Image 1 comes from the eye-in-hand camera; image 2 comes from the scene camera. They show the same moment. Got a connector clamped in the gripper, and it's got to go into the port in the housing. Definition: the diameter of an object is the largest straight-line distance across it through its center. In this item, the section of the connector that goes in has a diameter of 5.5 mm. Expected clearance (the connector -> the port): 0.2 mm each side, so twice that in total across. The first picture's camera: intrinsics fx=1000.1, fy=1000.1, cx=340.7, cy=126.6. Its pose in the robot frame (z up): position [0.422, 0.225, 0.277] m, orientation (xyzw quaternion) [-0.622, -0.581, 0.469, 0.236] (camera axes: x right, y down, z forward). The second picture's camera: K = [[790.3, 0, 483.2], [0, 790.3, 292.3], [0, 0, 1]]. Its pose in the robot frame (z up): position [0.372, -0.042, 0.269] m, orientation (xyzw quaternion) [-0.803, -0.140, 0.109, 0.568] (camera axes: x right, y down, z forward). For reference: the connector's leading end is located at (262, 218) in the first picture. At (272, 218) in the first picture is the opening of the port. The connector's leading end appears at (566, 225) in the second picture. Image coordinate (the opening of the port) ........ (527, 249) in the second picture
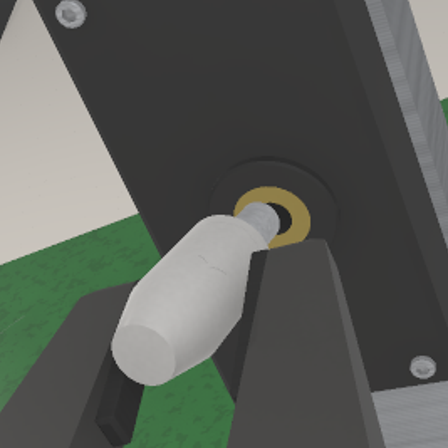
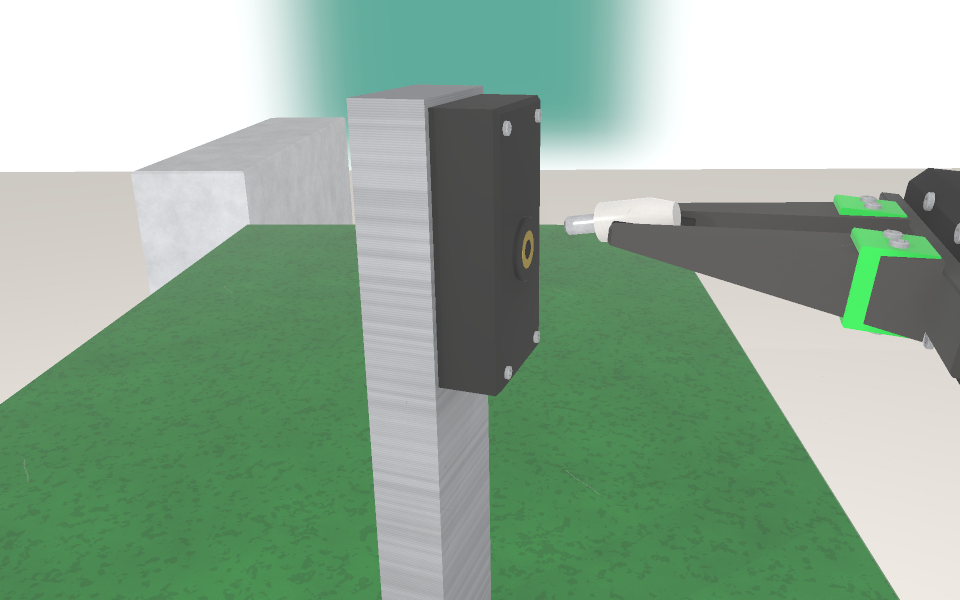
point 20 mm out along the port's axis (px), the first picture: (245, 308)
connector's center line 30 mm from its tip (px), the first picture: (157, 339)
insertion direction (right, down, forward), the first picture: [0.12, -0.50, 0.86]
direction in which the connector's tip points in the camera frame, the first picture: [0.31, -0.35, 0.88]
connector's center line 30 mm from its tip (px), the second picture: (665, 216)
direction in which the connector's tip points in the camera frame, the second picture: [-0.86, 0.04, 0.52]
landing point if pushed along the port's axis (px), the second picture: (531, 223)
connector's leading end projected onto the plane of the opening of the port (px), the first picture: (276, 173)
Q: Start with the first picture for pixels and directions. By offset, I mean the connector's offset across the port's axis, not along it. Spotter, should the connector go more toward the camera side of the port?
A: No
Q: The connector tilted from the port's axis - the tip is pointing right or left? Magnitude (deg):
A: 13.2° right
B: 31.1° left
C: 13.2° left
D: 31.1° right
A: A
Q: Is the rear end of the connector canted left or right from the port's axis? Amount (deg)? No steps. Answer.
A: left, 13.2°
